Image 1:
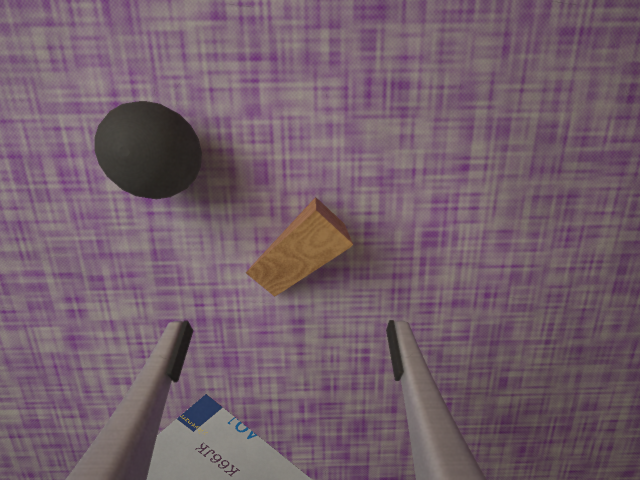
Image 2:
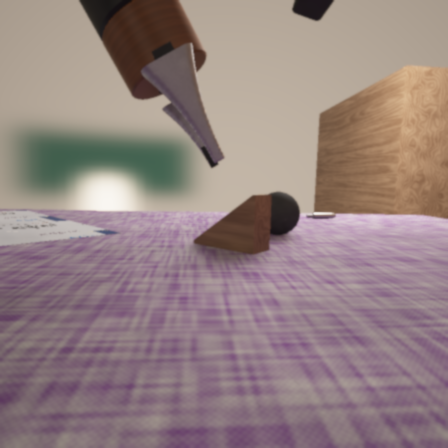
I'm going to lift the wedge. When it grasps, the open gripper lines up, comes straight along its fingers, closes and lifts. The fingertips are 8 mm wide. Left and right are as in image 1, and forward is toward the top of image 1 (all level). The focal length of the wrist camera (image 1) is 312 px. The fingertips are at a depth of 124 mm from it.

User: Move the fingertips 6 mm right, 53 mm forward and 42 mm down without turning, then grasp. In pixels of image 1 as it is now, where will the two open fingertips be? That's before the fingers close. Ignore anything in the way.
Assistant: (226, 181) and (387, 181)

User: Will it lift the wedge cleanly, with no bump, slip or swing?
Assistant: No
